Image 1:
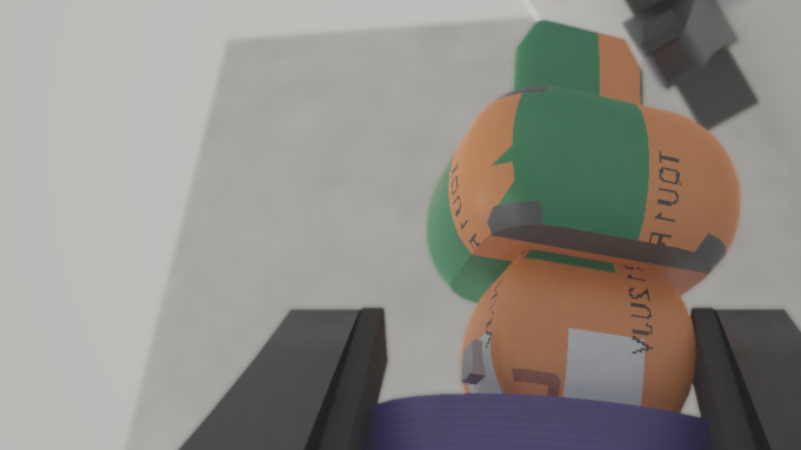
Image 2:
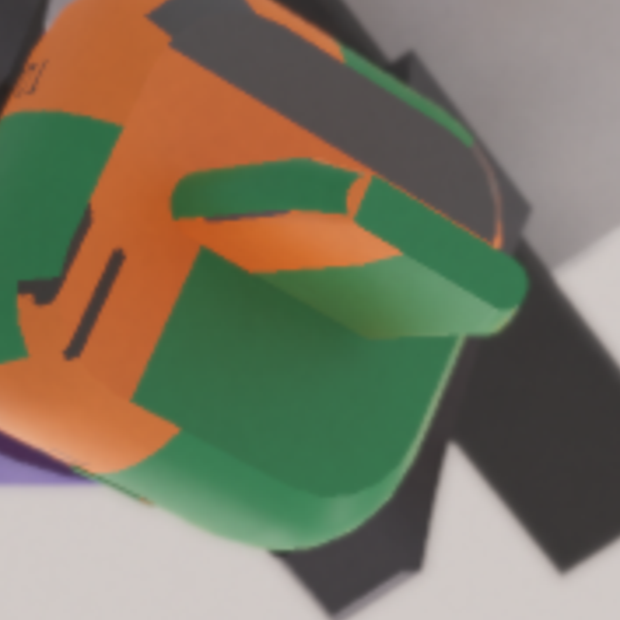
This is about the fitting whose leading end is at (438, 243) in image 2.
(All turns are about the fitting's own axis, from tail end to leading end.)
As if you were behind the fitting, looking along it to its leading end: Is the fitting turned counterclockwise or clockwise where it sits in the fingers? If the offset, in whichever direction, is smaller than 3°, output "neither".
clockwise
